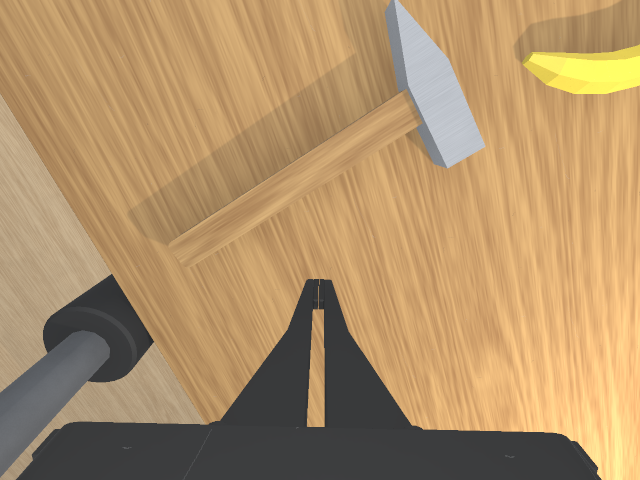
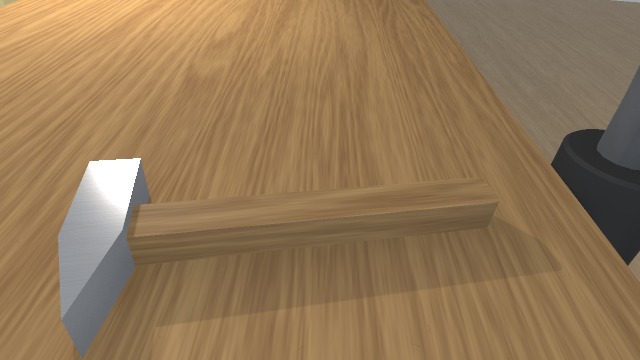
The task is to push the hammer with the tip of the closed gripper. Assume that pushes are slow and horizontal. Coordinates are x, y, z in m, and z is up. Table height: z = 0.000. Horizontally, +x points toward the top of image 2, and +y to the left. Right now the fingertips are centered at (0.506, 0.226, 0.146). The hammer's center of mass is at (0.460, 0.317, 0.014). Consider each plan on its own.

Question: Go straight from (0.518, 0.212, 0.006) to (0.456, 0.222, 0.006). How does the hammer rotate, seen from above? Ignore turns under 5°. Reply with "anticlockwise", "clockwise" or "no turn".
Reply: clockwise

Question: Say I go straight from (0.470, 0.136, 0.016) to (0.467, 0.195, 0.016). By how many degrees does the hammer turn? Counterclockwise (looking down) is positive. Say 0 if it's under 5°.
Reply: 0

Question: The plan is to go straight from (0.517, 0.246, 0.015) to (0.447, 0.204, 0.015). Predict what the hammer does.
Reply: It slides, and turns clockwise by about 25° (seen from above).
